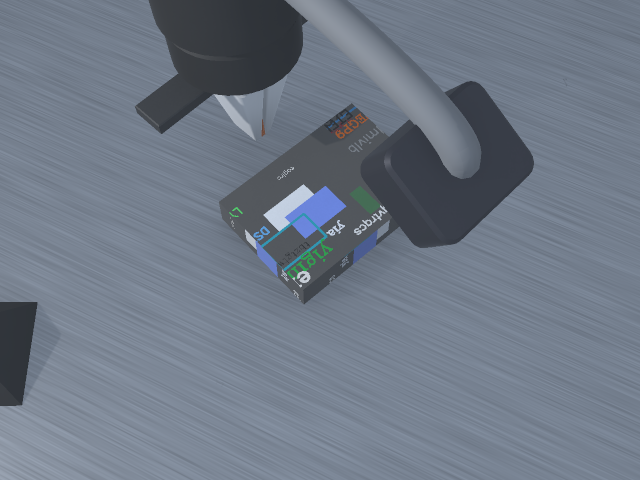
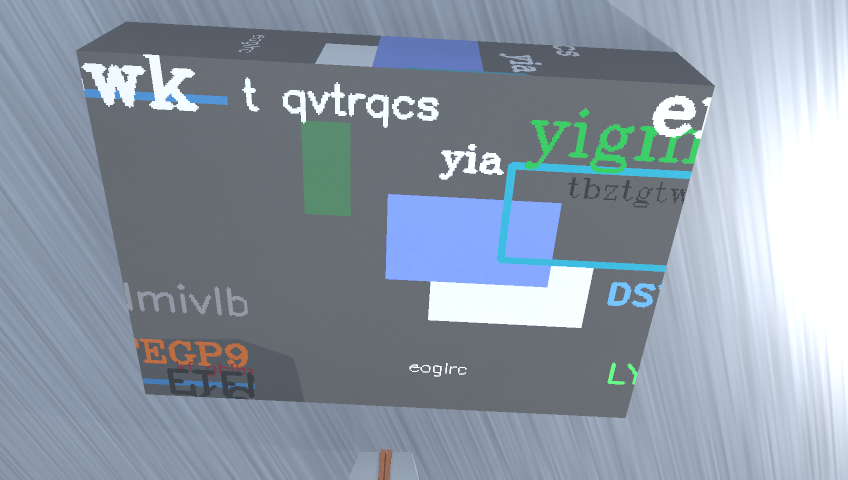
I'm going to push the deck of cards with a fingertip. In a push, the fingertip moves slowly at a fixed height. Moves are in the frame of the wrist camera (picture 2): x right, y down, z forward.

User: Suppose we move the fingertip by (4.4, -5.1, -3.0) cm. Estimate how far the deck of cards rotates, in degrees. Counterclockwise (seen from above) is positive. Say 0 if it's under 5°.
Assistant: 40
